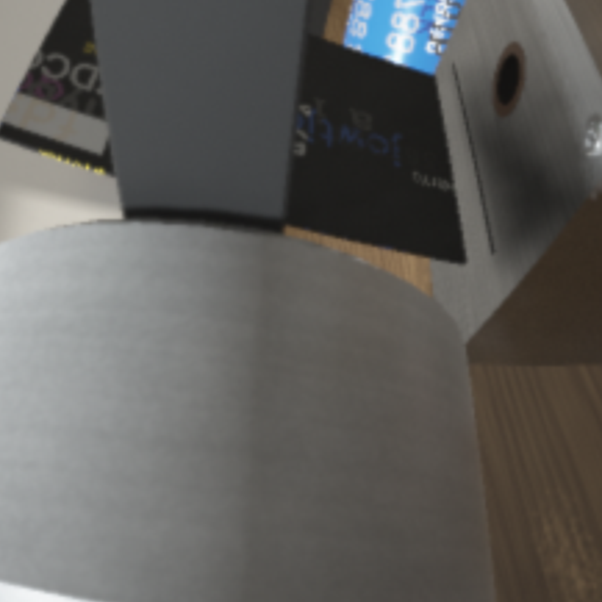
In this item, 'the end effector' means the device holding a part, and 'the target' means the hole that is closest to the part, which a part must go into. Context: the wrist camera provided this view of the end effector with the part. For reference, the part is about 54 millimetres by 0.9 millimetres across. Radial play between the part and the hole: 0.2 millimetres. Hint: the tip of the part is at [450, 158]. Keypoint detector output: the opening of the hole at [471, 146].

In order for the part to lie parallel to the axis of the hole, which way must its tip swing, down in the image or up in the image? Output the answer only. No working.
Up
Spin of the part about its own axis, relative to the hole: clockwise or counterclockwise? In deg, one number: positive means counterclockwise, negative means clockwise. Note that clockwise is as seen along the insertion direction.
0
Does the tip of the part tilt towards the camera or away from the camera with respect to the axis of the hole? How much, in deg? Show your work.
If it were straight, the part would be seen about 69° from end-on
It's seen about 64° from end-on
Its back end leans 69 - 64 = 5° towards the camera, so its tip points away from the camera
Answer: Away, 5 deg
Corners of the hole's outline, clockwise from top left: [454, 64], [494, 247], [491, 251], [452, 68]
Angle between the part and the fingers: 91 deg
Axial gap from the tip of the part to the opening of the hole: 3.4 mm
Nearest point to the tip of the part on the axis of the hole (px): [456, 144]
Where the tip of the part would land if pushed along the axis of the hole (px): [464, 160]
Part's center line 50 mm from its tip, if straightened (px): [214, 119]
